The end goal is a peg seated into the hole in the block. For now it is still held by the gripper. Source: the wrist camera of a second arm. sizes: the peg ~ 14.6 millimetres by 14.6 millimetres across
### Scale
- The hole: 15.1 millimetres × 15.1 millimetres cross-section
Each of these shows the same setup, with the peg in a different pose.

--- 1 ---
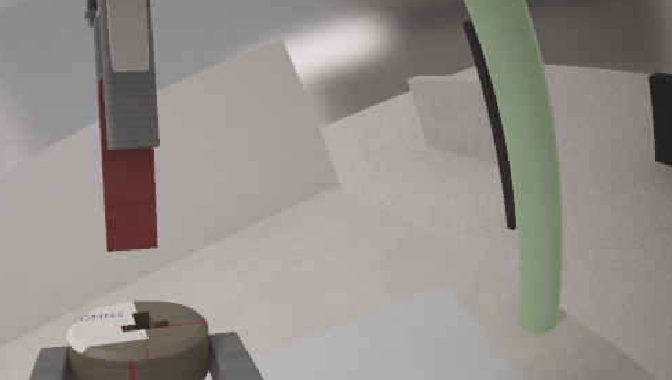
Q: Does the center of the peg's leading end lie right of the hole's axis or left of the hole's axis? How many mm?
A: 2.3 mm left
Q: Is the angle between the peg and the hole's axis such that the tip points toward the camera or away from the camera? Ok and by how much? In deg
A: 3 degrees toward
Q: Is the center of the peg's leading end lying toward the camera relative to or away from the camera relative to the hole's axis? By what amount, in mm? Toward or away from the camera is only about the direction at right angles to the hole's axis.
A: 0.9 mm away
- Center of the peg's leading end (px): [129, 246]
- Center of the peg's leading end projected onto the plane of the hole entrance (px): [136, 319]

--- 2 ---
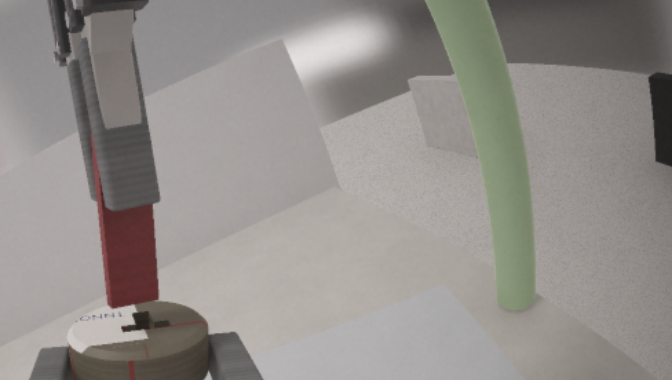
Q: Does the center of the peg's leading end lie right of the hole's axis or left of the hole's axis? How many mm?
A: 4.2 mm left
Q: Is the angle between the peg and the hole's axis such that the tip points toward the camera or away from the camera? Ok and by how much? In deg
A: 0 degrees
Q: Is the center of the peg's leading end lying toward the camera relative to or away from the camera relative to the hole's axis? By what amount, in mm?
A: 3.5 mm toward
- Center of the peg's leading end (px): [127, 297]
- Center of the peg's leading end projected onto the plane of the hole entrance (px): [130, 325]

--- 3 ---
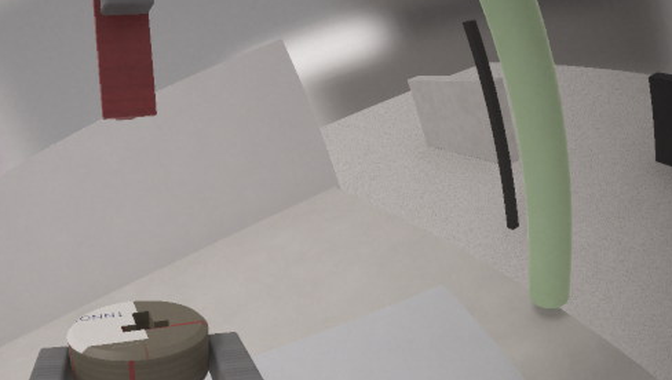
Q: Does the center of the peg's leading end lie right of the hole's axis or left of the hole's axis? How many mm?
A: 0.0 mm
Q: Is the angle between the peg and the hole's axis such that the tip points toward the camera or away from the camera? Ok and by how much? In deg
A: 0 degrees
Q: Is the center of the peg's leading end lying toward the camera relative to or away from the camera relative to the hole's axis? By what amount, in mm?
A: 0.0 mm
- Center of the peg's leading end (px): [127, 118]
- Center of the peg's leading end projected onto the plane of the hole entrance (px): [143, 320]

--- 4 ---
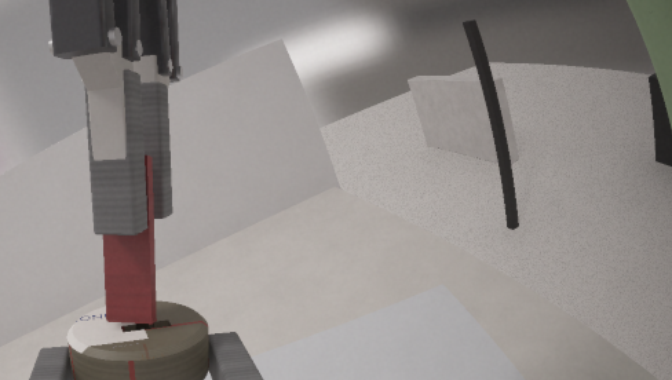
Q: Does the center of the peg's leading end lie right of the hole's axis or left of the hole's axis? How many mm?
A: 2.0 mm left
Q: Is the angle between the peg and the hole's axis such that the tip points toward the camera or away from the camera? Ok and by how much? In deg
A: 9 degrees toward
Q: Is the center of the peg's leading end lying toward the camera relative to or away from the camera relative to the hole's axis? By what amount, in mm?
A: 1.0 mm toward
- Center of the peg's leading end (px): [137, 317]
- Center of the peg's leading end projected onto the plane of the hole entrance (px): [137, 321]

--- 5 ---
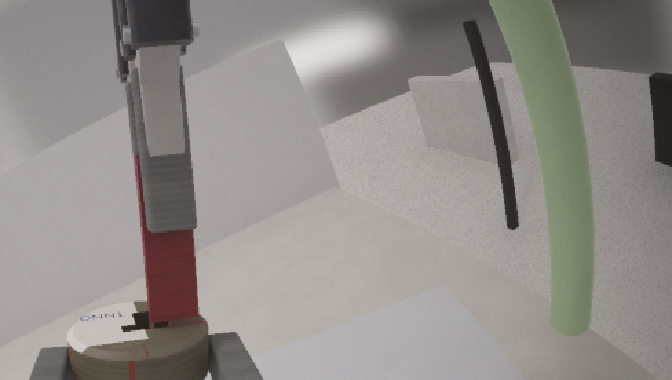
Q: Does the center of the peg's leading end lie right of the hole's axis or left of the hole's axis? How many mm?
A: 8.7 mm right
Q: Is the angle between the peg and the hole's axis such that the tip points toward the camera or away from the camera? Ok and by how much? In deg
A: 7 degrees toward
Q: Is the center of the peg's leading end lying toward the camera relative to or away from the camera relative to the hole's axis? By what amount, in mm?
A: 1.1 mm toward
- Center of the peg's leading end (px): [170, 314]
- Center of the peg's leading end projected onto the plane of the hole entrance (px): [171, 319]
